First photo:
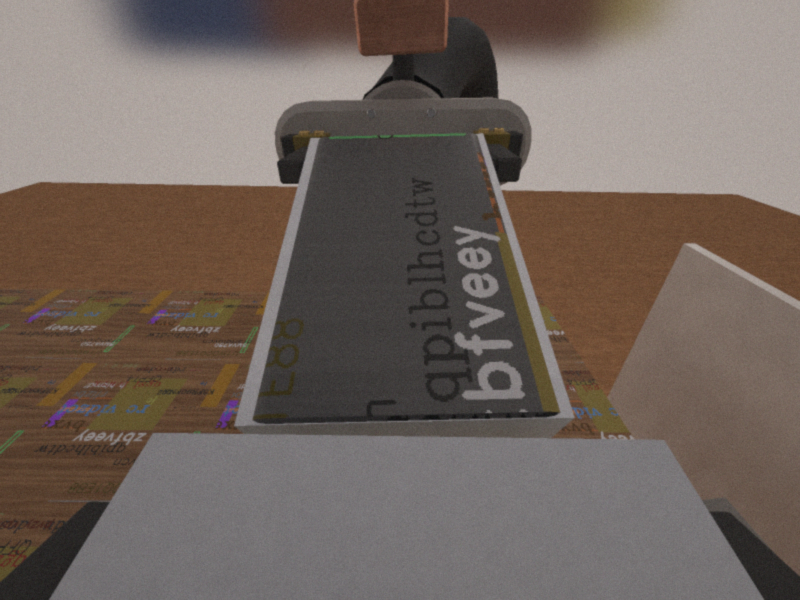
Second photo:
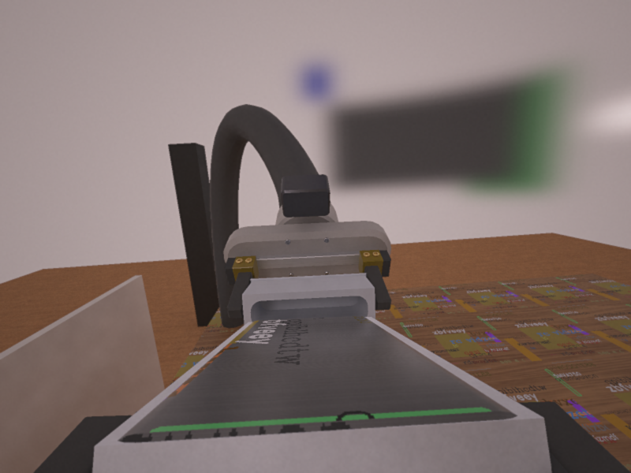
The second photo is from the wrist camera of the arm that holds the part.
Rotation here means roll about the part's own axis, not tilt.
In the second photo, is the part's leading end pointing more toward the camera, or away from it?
Away
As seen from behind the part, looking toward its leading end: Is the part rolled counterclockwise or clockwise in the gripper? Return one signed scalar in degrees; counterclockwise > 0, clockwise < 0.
0
